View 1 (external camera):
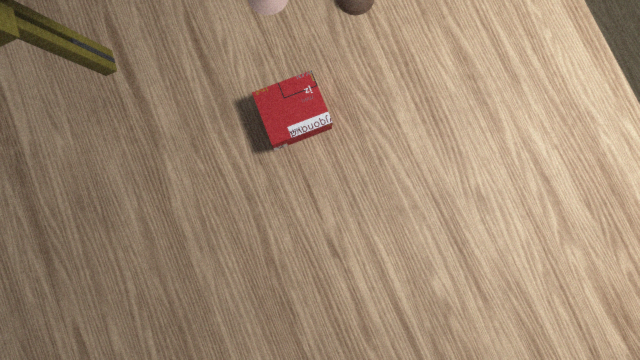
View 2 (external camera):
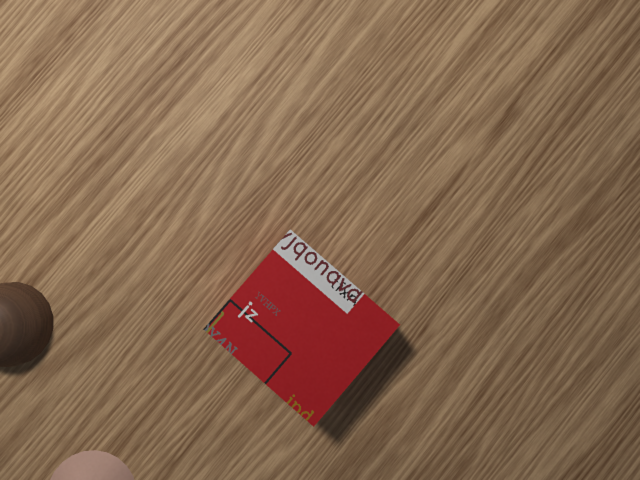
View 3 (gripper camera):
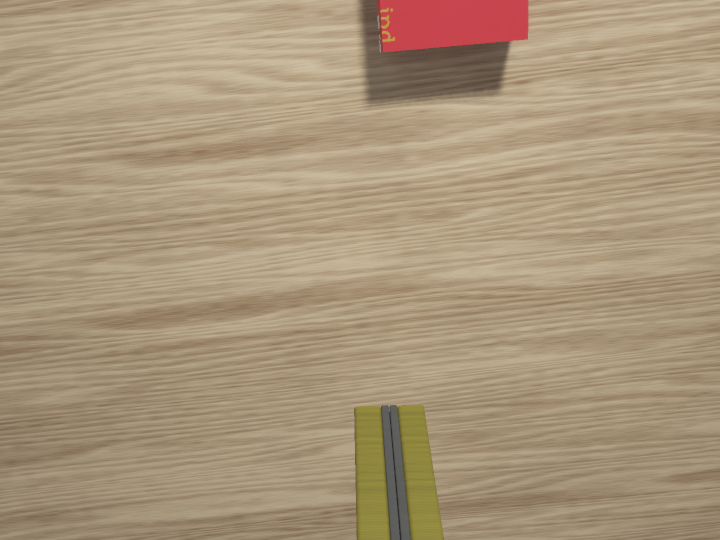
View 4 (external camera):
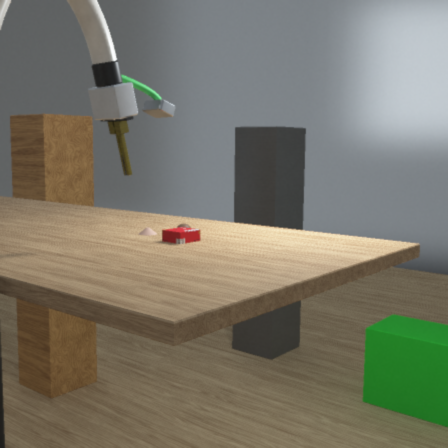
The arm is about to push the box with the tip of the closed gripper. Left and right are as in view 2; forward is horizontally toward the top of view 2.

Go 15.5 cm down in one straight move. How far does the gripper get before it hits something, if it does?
About 14.5 cm
